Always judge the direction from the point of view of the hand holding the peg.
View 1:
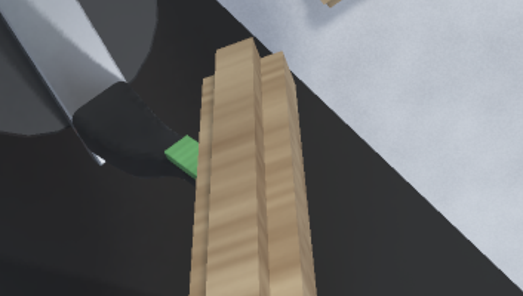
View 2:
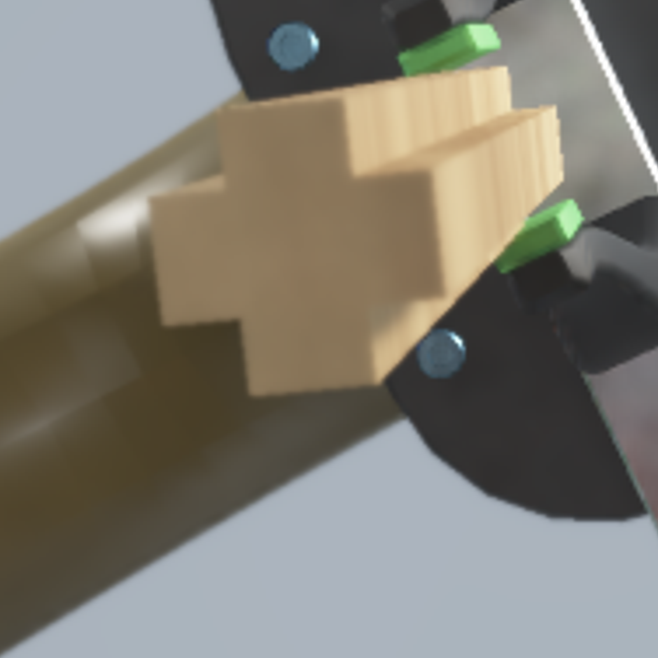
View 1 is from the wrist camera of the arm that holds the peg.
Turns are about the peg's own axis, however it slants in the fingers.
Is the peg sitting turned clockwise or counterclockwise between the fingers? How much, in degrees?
counterclockwise, 20°
